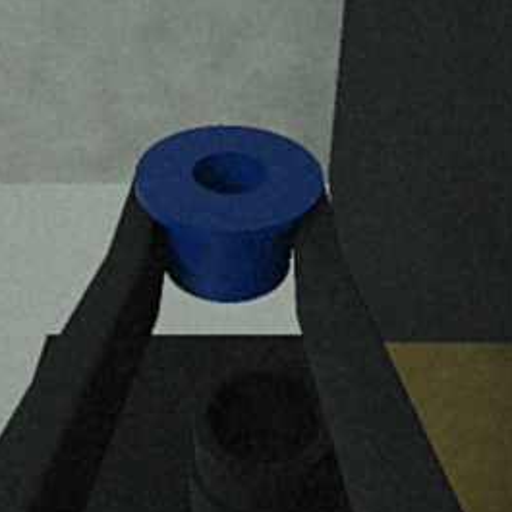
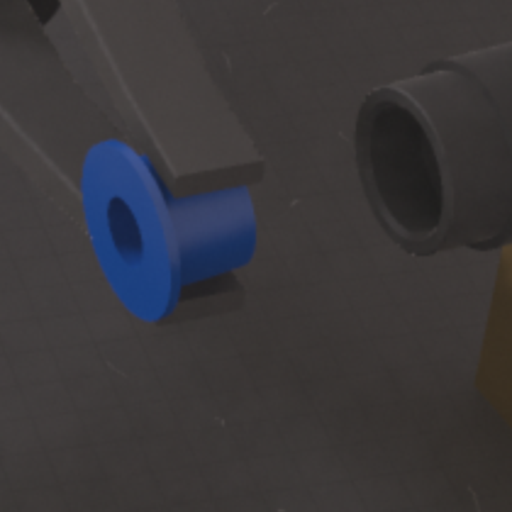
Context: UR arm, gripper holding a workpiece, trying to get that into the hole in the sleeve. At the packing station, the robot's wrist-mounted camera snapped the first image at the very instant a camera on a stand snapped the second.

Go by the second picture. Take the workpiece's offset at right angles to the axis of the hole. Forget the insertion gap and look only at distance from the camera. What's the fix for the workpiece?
Move it away from the camera.

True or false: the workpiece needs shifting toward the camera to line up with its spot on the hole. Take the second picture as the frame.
False

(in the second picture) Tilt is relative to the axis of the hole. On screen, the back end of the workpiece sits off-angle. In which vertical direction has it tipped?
Down

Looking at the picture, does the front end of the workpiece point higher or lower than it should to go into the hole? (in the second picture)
higher

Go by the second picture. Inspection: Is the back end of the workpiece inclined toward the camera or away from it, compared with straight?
The back end is inclined 2° away from the camera.

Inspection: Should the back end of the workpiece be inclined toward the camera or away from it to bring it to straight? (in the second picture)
The back end should be inclined 2° toward the camera.

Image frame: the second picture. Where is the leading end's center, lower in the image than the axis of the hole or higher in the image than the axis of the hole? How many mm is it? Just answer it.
3 mm higher

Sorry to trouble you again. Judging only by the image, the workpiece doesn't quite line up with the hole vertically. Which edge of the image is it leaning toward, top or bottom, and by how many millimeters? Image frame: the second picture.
Top, 3 mm
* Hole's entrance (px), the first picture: (266, 412)
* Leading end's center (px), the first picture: (227, 258)
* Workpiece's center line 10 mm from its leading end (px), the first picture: (228, 215)
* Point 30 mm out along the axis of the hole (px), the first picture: (266, 314)
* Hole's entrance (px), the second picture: (401, 171)
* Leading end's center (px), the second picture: (221, 201)
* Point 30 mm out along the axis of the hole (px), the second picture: (261, 207)
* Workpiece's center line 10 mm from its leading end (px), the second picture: (172, 217)
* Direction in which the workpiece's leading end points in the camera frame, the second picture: [0.90, -0.23, 0.36]
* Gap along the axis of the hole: 41 mm
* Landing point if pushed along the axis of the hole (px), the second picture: (417, 151)
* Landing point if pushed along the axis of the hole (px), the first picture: (233, 398)
